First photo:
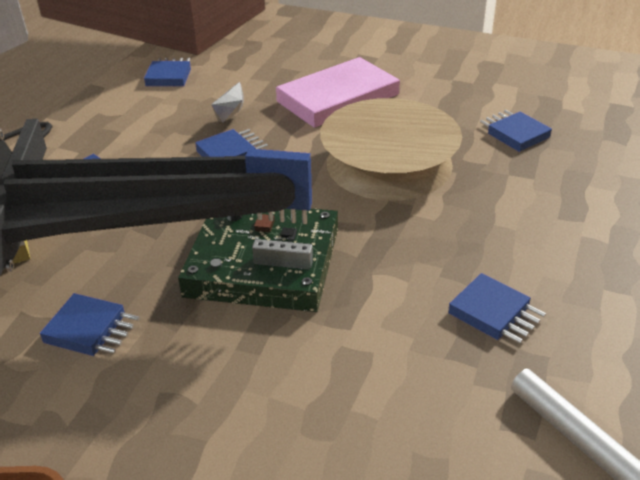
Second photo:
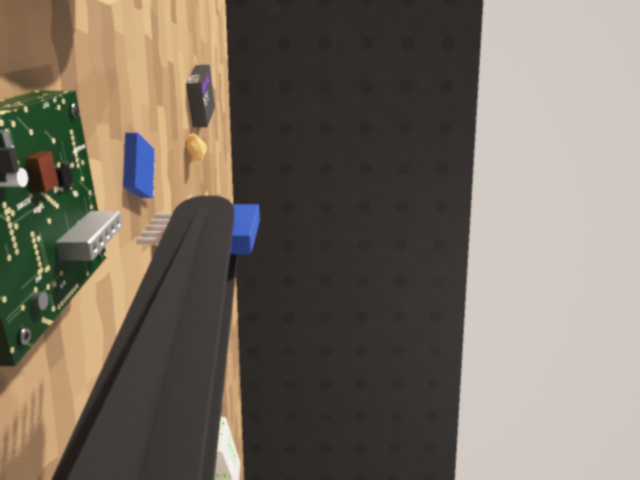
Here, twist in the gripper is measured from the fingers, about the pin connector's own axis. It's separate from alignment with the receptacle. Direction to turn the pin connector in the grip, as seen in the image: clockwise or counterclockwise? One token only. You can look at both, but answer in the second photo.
counterclockwise
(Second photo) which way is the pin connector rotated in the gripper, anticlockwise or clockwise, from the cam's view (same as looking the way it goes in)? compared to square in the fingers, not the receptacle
clockwise
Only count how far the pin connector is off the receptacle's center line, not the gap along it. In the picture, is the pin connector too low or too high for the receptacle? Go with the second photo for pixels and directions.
It's too high in the picture.
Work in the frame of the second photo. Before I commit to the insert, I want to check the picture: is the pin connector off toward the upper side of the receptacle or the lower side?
It's off toward the upper side in the picture.
